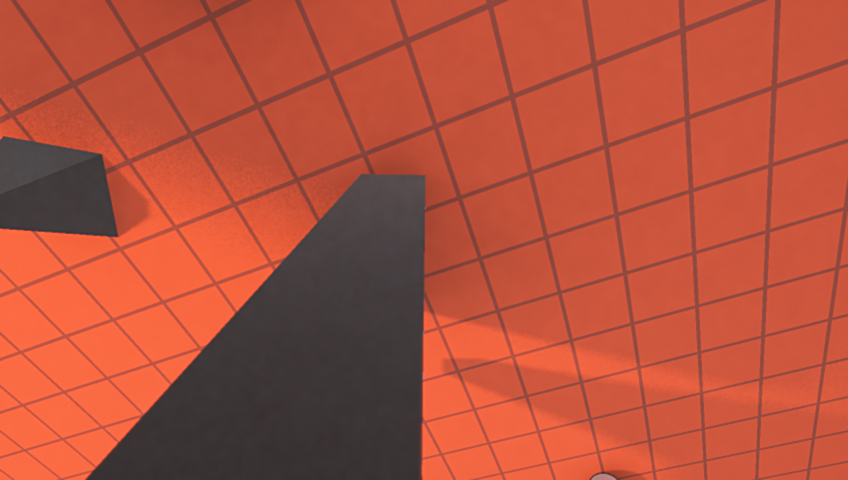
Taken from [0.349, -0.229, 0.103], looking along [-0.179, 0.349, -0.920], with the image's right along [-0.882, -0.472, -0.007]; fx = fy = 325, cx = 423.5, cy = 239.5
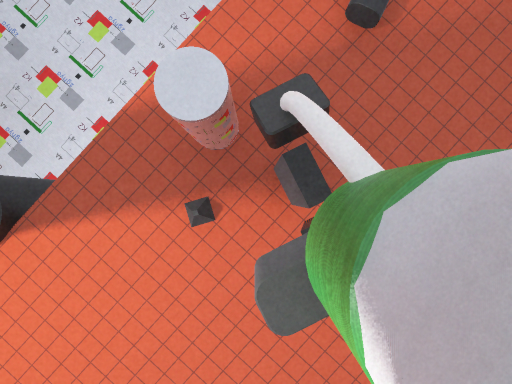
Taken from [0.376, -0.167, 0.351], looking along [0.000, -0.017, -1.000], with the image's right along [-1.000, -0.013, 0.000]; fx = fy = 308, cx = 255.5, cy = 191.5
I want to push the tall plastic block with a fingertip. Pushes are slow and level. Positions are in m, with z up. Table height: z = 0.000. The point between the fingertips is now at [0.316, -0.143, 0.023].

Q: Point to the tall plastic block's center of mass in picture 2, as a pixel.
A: [297, 179]
